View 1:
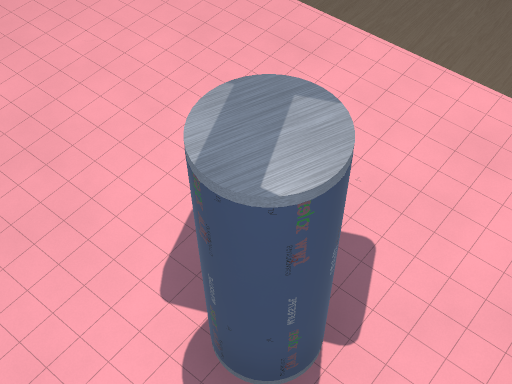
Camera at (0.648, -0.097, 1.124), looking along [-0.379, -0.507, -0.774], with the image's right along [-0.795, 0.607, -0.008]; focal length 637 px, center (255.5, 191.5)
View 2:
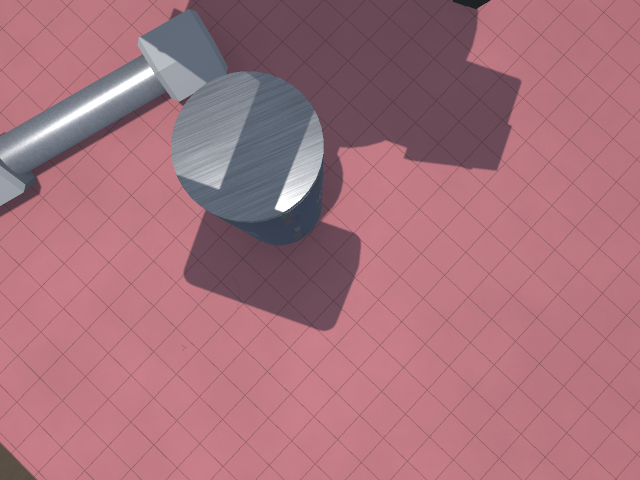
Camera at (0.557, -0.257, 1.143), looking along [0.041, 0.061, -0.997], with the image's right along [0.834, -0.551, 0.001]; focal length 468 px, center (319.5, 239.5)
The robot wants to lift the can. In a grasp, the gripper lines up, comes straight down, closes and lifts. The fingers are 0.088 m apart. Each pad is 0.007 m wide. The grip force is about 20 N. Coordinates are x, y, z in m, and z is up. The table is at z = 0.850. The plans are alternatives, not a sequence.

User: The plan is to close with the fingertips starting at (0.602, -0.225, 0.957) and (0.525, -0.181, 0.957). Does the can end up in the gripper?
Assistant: Yes

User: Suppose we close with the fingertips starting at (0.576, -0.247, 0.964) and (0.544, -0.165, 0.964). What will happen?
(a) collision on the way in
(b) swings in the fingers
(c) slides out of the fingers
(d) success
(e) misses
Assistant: d

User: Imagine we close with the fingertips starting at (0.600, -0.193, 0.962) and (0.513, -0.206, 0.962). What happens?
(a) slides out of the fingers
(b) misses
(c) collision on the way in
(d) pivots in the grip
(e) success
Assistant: e

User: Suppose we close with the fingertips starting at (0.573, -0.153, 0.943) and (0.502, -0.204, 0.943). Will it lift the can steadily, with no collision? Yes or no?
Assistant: No

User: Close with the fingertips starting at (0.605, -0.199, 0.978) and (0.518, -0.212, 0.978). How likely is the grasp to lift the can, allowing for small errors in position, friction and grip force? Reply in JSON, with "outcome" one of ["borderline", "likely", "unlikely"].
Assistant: {"outcome": "likely"}

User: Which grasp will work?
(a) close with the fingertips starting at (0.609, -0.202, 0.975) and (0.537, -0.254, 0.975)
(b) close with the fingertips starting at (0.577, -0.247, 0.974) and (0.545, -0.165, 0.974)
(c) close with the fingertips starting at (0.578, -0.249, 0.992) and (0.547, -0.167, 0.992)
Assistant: (b)

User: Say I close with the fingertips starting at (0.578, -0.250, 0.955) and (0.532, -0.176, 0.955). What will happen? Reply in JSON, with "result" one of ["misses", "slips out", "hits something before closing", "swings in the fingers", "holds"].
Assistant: {"result": "holds"}
